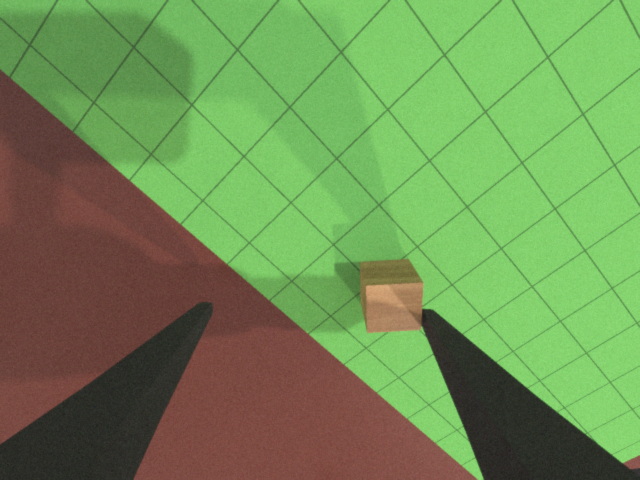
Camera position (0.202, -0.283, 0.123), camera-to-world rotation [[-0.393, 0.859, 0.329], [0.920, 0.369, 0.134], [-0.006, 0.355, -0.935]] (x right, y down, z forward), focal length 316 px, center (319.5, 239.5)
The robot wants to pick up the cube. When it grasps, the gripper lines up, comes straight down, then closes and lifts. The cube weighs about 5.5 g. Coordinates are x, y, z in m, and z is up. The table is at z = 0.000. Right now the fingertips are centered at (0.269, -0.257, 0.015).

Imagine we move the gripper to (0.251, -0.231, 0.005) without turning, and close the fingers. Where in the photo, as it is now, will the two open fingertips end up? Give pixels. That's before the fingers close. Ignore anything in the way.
(291, 281) and (487, 286)

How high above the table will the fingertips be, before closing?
0.005 m

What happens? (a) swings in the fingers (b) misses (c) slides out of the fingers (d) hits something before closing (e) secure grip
e

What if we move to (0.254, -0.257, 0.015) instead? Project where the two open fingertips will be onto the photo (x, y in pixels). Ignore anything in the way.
(222, 277) and (437, 284)
